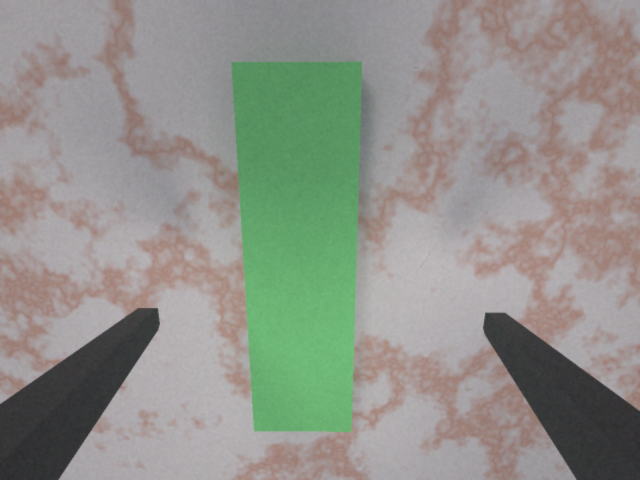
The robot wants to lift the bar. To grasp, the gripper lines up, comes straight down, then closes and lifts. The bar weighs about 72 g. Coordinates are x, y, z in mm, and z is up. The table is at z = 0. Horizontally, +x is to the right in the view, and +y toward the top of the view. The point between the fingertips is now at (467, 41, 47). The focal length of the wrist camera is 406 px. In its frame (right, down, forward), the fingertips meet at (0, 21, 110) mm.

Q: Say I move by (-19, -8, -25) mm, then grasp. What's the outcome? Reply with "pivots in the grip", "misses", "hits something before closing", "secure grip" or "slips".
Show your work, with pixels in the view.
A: Open fingertips: (134, 300) and (396, 304)
Their height above the table: 22 mm
Way in: clear.
Between the pads: nothing. They close 7 mm short of it.
Answer: misses

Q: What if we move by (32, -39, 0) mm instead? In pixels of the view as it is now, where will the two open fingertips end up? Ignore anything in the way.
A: (280, 432) and (575, 436)

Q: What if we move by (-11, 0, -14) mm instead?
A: (139, 295) and (428, 299)

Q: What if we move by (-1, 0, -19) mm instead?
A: (178, 287) and (457, 291)

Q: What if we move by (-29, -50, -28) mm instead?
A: (125, 399) and (360, 402)

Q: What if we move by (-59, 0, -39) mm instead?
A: (38, 263) and (279, 266)
